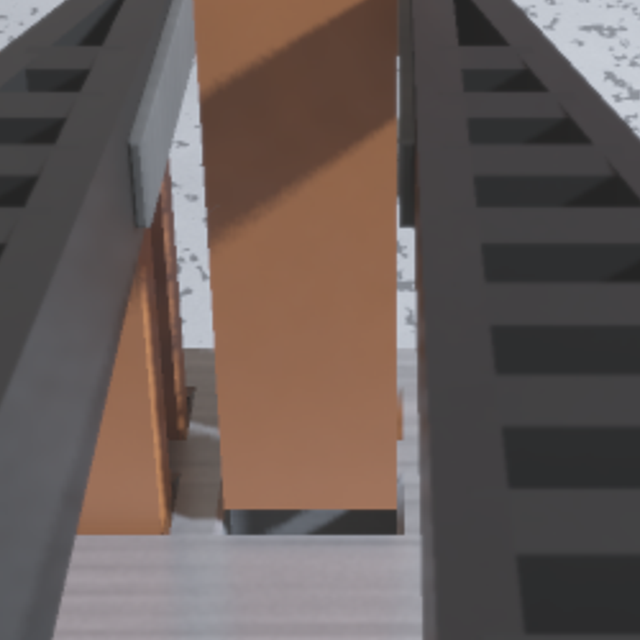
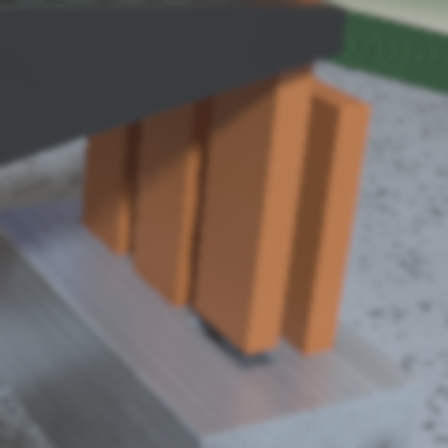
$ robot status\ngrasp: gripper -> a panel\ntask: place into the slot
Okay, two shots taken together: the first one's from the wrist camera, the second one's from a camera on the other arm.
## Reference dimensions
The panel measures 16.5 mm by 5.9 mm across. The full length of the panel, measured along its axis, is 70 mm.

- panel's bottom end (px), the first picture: (311, 486)
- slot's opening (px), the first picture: (310, 503)
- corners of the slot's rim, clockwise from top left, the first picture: (228, 477), (396, 477), (397, 529), (221, 529)
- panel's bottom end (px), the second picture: (234, 328)
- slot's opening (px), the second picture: (233, 339)
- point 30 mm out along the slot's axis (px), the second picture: (252, 170)
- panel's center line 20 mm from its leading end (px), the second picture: (247, 216)
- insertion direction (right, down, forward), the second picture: [-0.09, 0.86, 0.50]
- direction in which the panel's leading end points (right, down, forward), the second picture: [-0.09, 0.86, 0.50]
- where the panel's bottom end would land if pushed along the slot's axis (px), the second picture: (233, 339)
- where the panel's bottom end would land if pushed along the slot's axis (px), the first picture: (312, 503)
